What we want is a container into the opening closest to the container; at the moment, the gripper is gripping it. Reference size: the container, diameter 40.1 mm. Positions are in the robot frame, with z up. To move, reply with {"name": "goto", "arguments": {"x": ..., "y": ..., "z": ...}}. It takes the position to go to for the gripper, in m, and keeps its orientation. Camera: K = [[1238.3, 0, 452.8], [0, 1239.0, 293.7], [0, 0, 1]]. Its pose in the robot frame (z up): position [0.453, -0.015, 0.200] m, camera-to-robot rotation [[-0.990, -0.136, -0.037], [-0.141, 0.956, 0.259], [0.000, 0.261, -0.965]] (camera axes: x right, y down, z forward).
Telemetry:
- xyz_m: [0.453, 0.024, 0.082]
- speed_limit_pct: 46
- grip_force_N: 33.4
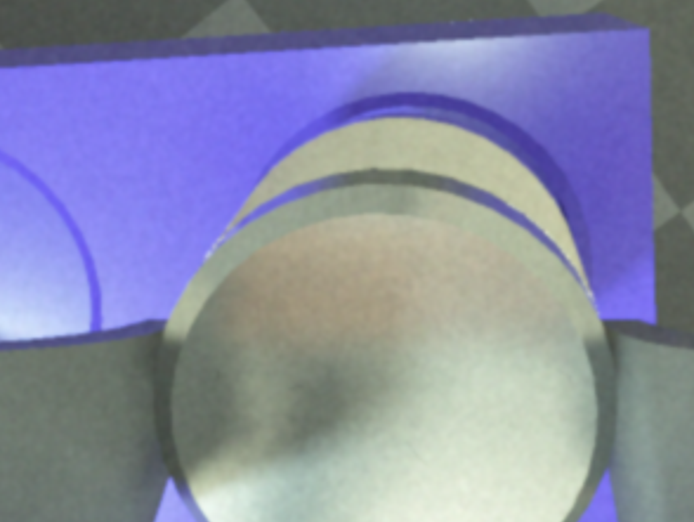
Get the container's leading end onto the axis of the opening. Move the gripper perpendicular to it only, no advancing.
{"name": "goto", "arguments": {"x": 0.452, "y": 0.026, "z": 0.082}}
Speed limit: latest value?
46%
